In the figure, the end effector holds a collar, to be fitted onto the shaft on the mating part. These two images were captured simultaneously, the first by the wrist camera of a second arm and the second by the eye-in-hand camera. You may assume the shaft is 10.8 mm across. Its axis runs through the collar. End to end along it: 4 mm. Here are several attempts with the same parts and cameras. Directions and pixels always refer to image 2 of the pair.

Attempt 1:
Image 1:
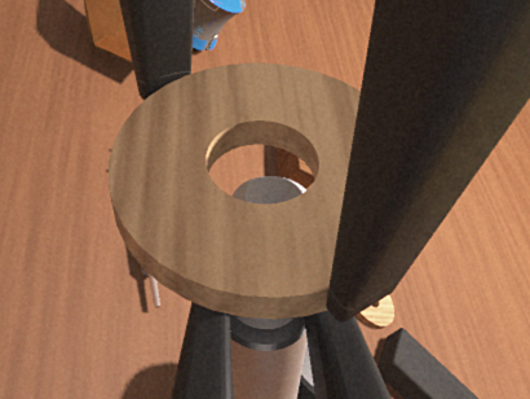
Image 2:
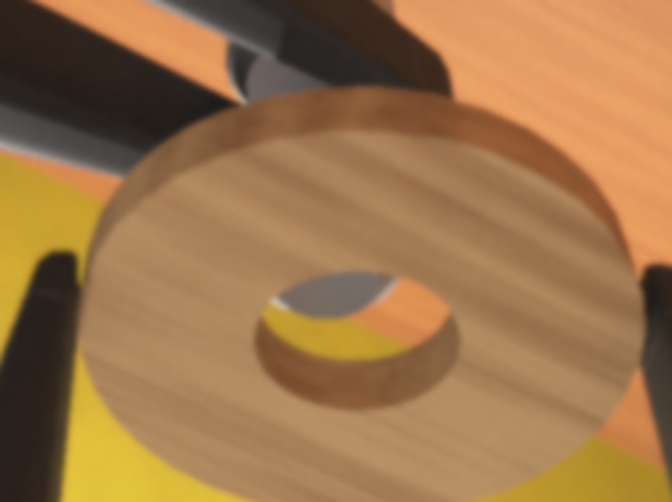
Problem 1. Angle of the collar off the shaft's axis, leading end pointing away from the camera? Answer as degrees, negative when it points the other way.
3

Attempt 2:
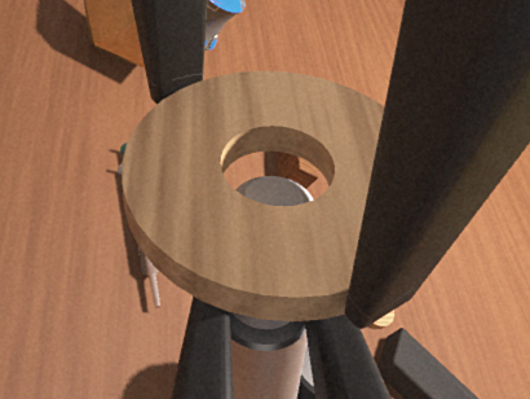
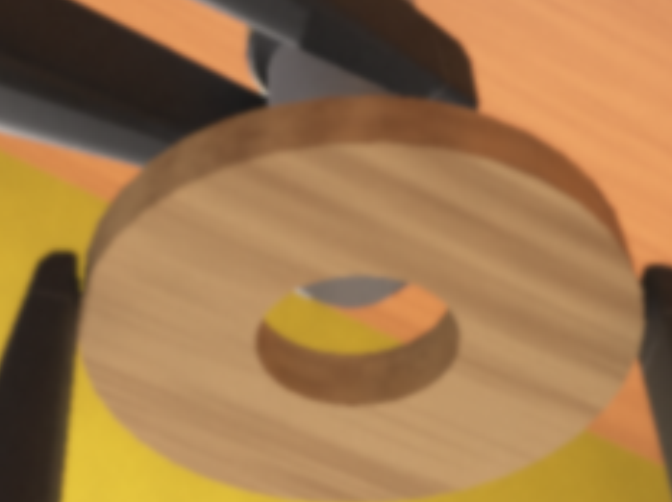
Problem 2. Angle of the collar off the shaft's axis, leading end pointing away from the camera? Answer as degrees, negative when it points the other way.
0
